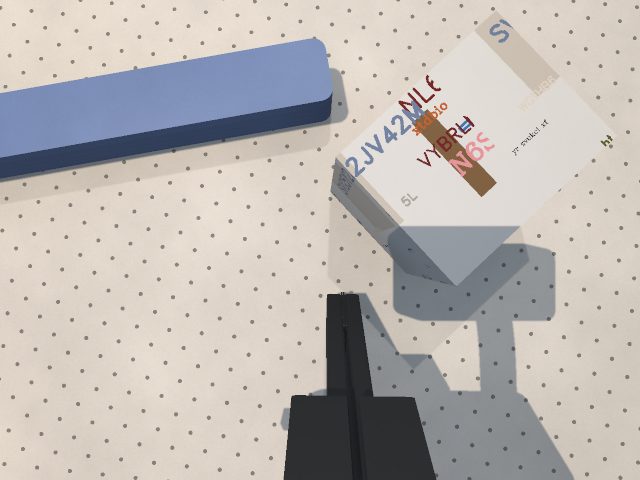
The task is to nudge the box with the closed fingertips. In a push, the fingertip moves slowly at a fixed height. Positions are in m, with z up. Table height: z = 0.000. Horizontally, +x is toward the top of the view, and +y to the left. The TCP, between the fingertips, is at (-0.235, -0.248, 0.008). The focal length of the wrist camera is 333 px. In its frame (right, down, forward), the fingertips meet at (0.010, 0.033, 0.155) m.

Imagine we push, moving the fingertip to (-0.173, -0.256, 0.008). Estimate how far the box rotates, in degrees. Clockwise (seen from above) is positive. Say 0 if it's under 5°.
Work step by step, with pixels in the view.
The push goes from (341, 310) to (358, 179).
In the view, it goes mostly up.
The center of mass is at (441, 170). Projected to the push's height, it's at (424, 181).
The push's line passes left of the center of mass.
Pushing up, left of the center of mass, turns it clockwise.
Answer: 23
